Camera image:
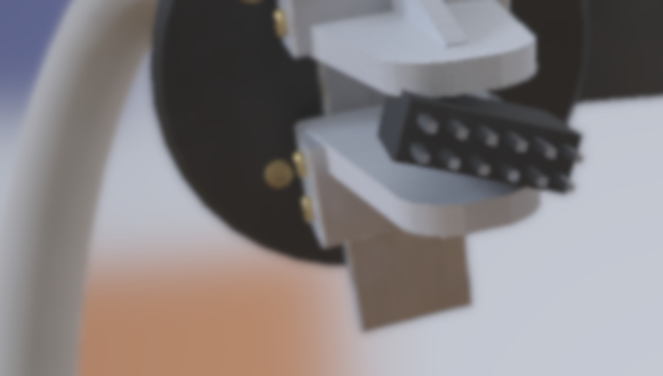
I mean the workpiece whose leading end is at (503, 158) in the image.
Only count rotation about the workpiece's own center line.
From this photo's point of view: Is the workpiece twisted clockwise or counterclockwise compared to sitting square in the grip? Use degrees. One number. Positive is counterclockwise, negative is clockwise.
-21

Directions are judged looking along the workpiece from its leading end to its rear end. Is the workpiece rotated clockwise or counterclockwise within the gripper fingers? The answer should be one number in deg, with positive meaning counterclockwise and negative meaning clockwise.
-21
